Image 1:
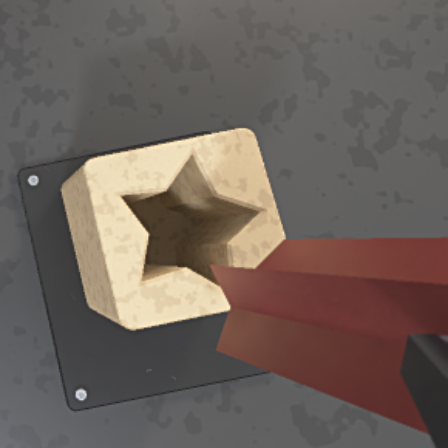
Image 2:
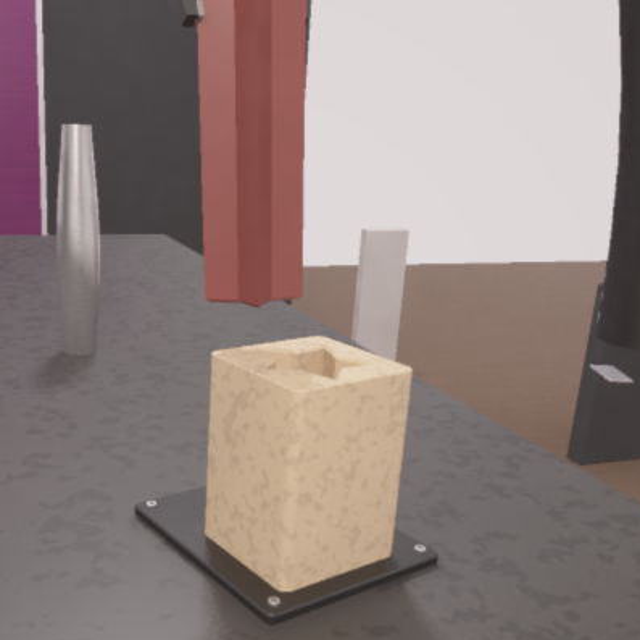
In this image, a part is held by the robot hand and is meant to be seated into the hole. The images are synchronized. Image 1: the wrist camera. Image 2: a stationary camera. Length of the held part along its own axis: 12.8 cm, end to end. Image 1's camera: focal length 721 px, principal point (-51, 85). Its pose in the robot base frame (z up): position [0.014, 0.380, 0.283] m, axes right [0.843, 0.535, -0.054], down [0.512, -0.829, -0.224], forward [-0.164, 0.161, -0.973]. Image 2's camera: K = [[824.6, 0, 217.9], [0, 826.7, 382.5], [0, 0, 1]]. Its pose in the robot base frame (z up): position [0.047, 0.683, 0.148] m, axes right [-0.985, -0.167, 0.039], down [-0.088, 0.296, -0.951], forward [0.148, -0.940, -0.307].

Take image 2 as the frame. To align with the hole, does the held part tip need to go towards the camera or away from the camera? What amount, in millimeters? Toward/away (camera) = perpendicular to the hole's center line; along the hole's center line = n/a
Towards, 12.1 mm
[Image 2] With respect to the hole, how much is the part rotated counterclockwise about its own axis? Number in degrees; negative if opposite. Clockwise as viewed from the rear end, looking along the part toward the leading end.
-11
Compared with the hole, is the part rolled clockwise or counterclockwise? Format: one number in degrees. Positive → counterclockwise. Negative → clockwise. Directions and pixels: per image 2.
-11
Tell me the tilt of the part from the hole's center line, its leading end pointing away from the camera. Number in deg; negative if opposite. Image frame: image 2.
1
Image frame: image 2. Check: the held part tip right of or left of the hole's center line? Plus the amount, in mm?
Left, 21.0 mm
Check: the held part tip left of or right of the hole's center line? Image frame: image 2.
Left
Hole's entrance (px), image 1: (189, 226)
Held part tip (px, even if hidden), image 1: (266, 306)
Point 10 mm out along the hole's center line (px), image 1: (199, 224)
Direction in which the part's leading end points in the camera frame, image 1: [-0.01, 0.21, 0.98]
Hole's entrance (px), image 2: (310, 360)
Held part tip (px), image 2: (252, 297)
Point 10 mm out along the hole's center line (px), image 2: (312, 331)
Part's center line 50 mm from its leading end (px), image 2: (250, 146)
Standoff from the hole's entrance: 17.4 mm
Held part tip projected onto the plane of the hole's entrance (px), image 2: (249, 346)
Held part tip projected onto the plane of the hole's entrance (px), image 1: (242, 301)
